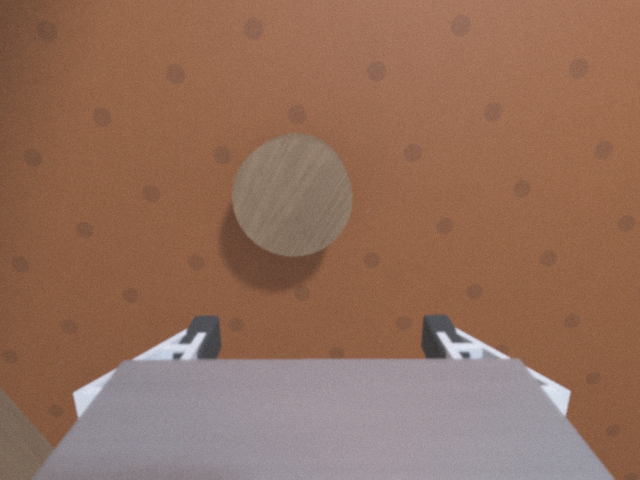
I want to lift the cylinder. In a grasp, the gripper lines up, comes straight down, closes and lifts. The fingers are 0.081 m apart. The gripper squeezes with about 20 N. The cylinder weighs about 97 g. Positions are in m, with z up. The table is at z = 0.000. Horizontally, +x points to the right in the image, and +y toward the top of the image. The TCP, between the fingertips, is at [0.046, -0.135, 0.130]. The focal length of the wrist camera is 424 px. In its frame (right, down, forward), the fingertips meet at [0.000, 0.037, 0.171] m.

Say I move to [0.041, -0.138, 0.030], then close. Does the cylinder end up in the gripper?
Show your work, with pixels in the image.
Open fingertips: [248, 255] and [376, 255]
Their height above the table: 0.030 m
Way in: clear.
The fingers overlap it by 0.014 m from their tips.
They only catch its edge, so the first finger pushes it aside.
Answer: No.
